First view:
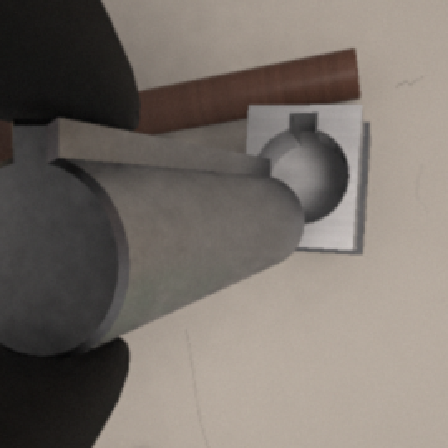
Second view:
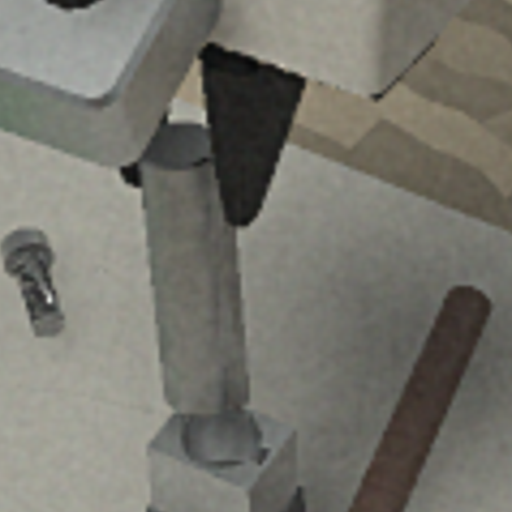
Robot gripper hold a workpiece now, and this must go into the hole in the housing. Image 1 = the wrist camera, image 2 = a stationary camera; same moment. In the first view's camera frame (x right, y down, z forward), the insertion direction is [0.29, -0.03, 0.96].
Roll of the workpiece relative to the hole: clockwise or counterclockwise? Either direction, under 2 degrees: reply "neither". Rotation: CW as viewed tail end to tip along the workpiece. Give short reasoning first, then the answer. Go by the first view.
Across its tip, its midline runs from [256, 271] to [260, 170]
Matched to the hole, that would run from [256, 271] to [260, 170]
So it's rolled about 0°
=> neither
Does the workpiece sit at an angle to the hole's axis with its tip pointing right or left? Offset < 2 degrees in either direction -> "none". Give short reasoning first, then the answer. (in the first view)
Tip at [258, 221]
50 mm back along its center line: [131, 243]
If it were straight, that would be at [170, 202]
The difference has a component of 40.5 px left
At about 9.34 px/mm, that's 40.5 / 9.34 = 4.3 mm
Its tail end leans asin(4.3 / 50) = 5° that way, so its tip points right
=> Right
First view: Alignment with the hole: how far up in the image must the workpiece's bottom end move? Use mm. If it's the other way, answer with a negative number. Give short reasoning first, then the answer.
Tip at [258, 221], hole at [299, 176]
Gap along the axis ≈ 3.4 mm
Pushed straight in, it lands at [261, 222]
Its miss has a component of 45.3 px down in the image
Scale that way ≈ 5.62 px/mm
Offset = 45.3 / 5.62 = 8.1 mm
=> 8.1
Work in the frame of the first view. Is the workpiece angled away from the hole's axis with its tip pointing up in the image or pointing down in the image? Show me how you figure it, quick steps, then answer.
Tip at [258, 221]
50 mm back along its center line: [131, 243]
If it were straight, that would be at [170, 202]
The difference has a component of 40.4 px down in the image
At about 9.92 px/mm, that's 40.4 / 9.92 = 4.1 mm
Its tail end leans asin(4.1 / 50) = 5° that way, so its tip points up in the image
=> Up
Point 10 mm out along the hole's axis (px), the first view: [292, 169]
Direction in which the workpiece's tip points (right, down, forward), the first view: [0.37, -0.11, 0.92]
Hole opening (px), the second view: [221, 437]
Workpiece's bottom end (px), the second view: [202, 392]
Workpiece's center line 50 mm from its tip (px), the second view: [184, 211]
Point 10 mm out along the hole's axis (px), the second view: [219, 406]
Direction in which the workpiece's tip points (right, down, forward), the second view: [0.03, 0.78, 0.62]
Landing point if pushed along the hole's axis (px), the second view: [202, 403]
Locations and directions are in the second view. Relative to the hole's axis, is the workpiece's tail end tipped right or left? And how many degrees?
Left, 1 degree
